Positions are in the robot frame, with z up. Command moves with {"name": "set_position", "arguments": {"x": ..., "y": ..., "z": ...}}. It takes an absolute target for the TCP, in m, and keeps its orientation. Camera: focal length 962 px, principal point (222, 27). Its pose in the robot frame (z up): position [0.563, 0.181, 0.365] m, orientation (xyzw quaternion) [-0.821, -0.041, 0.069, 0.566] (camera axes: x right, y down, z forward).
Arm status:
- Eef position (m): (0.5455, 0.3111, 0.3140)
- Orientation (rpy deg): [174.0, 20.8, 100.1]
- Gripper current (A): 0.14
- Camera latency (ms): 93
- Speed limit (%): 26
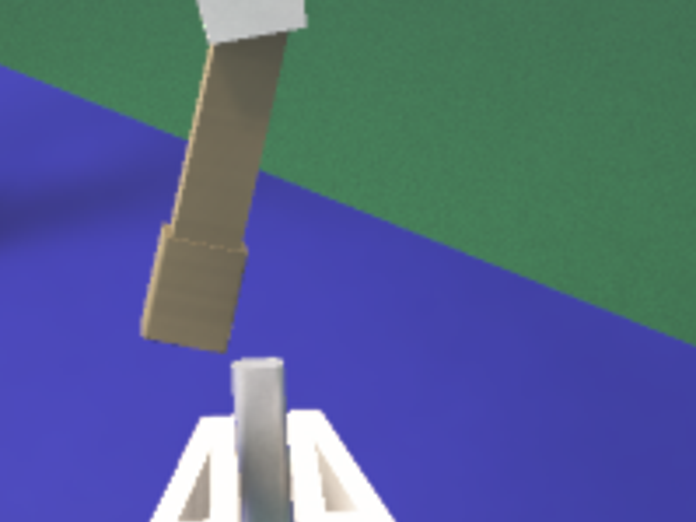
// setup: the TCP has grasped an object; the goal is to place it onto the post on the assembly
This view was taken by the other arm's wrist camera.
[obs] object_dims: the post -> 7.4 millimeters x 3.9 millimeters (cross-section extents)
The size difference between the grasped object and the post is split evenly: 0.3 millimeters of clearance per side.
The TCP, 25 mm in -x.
{"name": "set_position", "arguments": {"x": 0.5205, "y": 0.3111, "z": 0.3140}}
